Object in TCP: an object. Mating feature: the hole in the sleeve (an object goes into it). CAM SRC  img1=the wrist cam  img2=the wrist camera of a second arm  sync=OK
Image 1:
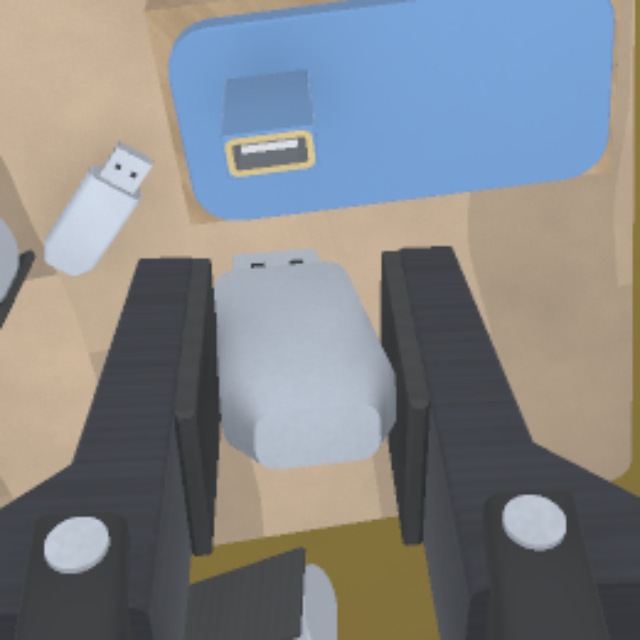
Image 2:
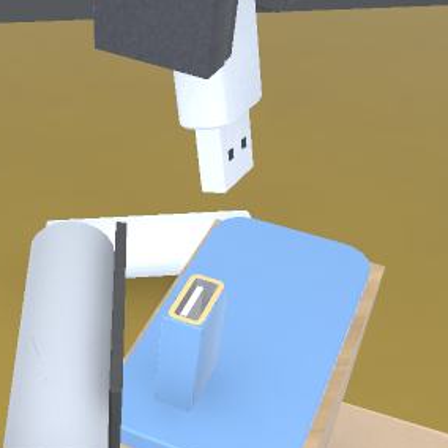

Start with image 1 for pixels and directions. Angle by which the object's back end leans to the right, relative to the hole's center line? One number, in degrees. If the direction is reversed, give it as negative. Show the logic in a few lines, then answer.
Tip at (274, 265)
30 mm back along its center line: (296, 352)
If it were straight, that would be at (278, 413)
The difference has a component of 19.5 px to the right
At about 8.71 px/mm, that's 19.5 / 8.71 = 2.2 mm
Its back end leans asin(2.2 / 30) = 4° that way, so its tip points to the left
Answer: +4
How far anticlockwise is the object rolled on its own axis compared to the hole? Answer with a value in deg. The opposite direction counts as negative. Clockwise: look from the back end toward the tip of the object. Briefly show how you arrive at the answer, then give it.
Across its tip, its midline runs from (232, 269) to (315, 262)
Matched to the hole, that would run from (233, 272) to (315, 258)
So it's rolled about 5° clockwise
Answer: -5
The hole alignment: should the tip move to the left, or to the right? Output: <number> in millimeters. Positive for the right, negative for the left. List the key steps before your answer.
Tip at (274, 265), hole at (270, 153)
Gap along the axis ≈ 28.8 mm
Pushed straight in, it lands at (271, 168)
Its miss has a component of 1.1 px to the right
Scale that way ≈ 5.91 px/mm
Offset = 1.1 / 5.91 = 0.2 mm
Answer: -0.2
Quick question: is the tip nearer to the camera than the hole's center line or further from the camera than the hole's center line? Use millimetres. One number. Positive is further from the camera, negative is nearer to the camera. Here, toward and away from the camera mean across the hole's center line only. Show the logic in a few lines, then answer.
Image 1: tip at (274, 265), hole at (270, 153)
Image 2: tip at (228, 179), hole at (196, 298)
Let g be the gap along the axis, d the offset away from image 1's camera, and s the offset to the right in image 1
s ≈ 0.2 mm
In image 1 it looks 16.1 mm out along the axis: 0.47 g + 0.88 d = 16.1
In image 2 it looks 21.3 mm out along the axis: 0.76 g - 0.25 d + 0.6 s = 21.3
Solving: g = 28.8 mm, d = 2.9 mm
Answer: +2.9
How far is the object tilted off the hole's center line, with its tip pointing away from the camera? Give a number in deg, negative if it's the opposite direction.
+15
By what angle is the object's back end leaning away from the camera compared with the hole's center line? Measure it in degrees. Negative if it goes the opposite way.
-15
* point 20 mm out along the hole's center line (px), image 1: (272, 216)
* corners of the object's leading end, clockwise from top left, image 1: (231, 254), (315, 247), (316, 276), (233, 284)
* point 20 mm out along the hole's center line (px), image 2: (207, 216)
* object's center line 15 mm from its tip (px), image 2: (220, 94)
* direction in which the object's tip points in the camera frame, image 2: [0.18, 0.85, 0.49]
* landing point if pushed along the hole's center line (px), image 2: (210, 303)
